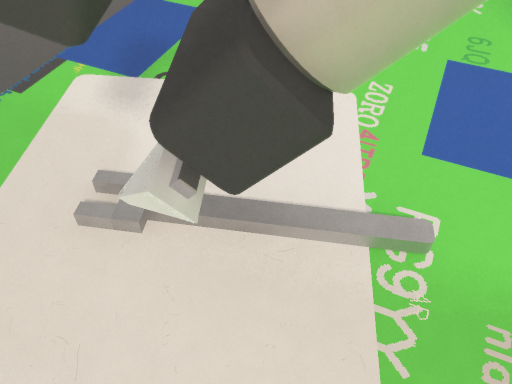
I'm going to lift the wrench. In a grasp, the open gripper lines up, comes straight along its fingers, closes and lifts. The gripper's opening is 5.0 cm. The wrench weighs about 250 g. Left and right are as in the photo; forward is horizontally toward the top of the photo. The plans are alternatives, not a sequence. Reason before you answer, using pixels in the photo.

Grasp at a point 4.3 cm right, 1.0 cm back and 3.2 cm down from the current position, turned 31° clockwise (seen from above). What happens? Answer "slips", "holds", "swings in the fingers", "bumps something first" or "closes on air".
Open fingertips: (199, 244) and (256, 186)
Their height above the table: 0.9 cm
Way in: clear.
The fingers overlap it by 0.3 cm from their tips.
They meet a corner or a slope.
That's too steep for friction to hold.
Answer: slips

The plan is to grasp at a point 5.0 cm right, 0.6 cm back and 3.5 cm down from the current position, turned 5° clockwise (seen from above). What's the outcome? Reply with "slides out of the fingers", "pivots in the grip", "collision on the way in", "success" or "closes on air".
Open fingertips: (232, 249) and (249, 180)
Their height above the table: 0.6 cm
Way in: clear.
The fingers overlap it by 0.7 cm from their tips.
Width at the pads: 1.5 cm
Once gripped, the pads press on it head-on.
Weight: about 250 g
Center of mass: (237, 214)
The pads can hold that.
Answer: success

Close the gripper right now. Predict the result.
Open fingertips: (126, 192) and (152, 124)
Their height above the table: 4.1 cm
Way in: clear.
Between the pads: nothing. They close 4.2 cm short of it.
Answer: The fingers miss it, and close on air.

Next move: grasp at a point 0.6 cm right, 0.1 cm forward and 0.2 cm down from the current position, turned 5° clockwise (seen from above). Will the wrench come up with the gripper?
Open fingertips: (137, 194) and (169, 127)
Their height above the table: 3.9 cm
Way in: clear.
Between the pads: nothing. They close 3.9 cm to the side of it.
Answer: No.

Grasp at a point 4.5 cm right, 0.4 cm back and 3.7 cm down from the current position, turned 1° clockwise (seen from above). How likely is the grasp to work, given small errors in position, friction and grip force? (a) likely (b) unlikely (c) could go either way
Open fingertips: (226, 247) and (240, 179)
Their height above the table: 0.5 cm
Way in: clear.
The fingers overlap it by 0.9 cm from their tips.
Width at the pads: 1.5 cm
Once gripped, the pads press on it head-on.
Weight: about 250 g
Center of mass: (237, 214)
The pads can hold that.
Answer: a
